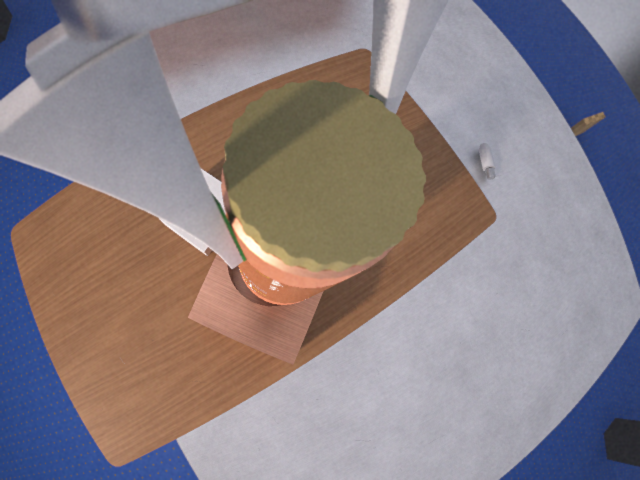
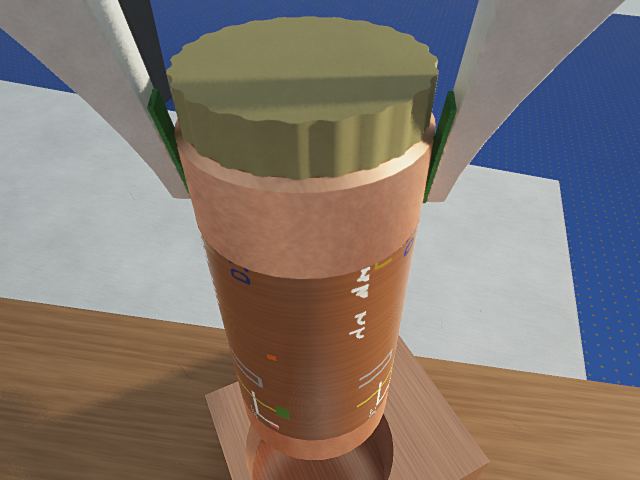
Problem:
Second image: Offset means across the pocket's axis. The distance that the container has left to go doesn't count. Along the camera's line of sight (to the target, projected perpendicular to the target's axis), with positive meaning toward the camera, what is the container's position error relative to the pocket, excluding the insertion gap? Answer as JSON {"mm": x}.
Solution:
{"mm": -9.0}
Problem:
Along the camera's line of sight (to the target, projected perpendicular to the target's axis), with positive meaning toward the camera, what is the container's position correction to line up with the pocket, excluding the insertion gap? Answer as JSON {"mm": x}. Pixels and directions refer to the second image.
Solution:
{"mm": 9.0}
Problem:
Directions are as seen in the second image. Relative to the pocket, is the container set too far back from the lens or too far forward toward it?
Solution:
Too far back from the lens, 9.0 mm.
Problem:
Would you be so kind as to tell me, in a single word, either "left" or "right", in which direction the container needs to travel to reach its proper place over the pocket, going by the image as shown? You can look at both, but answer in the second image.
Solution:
right
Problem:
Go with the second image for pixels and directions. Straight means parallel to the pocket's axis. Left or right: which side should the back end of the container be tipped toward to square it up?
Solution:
Right
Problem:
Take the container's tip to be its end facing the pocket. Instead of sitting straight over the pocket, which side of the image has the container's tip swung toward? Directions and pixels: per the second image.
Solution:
Right
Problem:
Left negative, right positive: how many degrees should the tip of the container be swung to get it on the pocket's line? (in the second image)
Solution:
-2°
